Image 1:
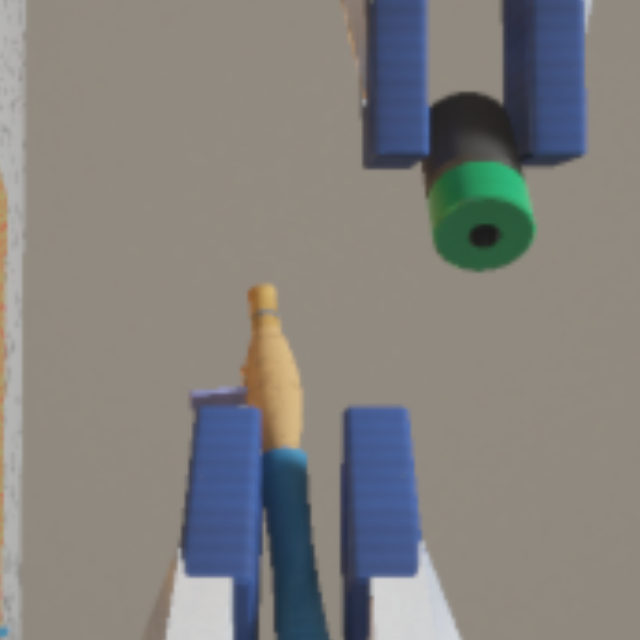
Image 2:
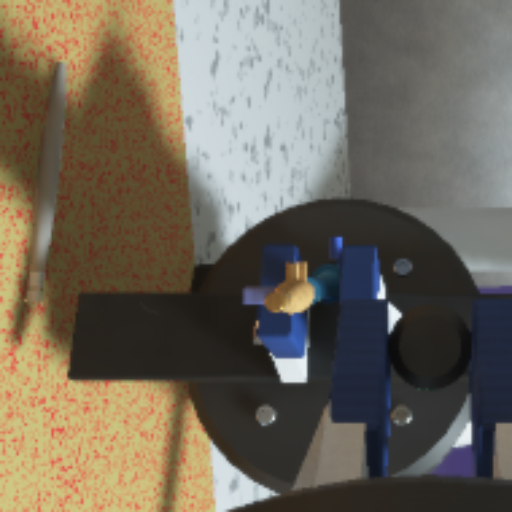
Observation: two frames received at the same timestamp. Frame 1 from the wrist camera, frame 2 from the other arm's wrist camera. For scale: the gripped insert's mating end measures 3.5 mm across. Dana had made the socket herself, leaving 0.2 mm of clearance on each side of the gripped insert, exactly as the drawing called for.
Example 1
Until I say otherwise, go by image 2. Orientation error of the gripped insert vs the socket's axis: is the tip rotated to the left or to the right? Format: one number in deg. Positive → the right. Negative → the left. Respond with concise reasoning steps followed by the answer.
Tip at (273, 302)
50 mm back along its center line: (331, 283)
If it were straight, that would be at (309, 322)
The difference has a component of 21.0 px to the right
At about 4.32 px/mm, that's 21.0 / 4.32 = 4.9 mm
Its rear end leans asin(4.9 / 50) = 6° that way, so its tip points to the left
Answer: -6
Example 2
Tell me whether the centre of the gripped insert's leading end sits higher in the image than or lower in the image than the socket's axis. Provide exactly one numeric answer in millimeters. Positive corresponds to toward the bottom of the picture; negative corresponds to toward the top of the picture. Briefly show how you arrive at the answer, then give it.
Tip at (273, 302), socket at (430, 352)
Gap along the axis ≈ 0.5 mm
Pushed straight in, it lands at (273, 302)
Its miss has a component of 50.4 px toward the top of the picture
Scale that way ≈ 5.75 px/mm
Offset = 50.4 / 5.75 = 8.8 mm
Answer: -8.8
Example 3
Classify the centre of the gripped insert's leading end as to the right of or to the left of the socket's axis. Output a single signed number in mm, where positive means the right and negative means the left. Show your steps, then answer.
Tip at (273, 302), socket at (430, 352)
Gap along the axis ≈ 0.5 mm
Pushed straight in, it lands at (273, 302)
Its miss has a component of 157.7 px to the left
Scale that way ≈ 5.66 px/mm
Offset = 157.7 / 5.66 = 27.9 mm
Answer: -27.9
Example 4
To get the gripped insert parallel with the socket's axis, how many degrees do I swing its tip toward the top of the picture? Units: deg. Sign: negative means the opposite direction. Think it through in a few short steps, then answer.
Tip at (273, 302)
50 mm back along its center line: (331, 283)
If it were straight, that would be at (309, 322)
The difference has a component of 39.4 px toward the top of the picture
At about 4.36 px/mm, that's 39.4 / 4.36 = 9.0 mm
Its rear end leans asin(9.0 / 50) = 10° that way, so its tip points toward the bottom of the picture
Answer: 10
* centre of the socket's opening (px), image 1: (484, 236)
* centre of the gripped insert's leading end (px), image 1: (261, 291)
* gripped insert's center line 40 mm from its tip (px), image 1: (296, 590)
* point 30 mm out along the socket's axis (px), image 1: (520, 422)
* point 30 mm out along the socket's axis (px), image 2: (430, 358)
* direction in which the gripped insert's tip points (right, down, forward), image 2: [-0.10, -0.07, -0.99]
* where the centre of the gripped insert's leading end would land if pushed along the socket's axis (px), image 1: (261, 289)
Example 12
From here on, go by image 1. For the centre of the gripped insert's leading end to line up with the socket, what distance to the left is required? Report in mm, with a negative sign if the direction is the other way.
-28.6
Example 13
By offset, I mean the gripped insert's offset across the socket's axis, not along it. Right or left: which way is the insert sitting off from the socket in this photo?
left
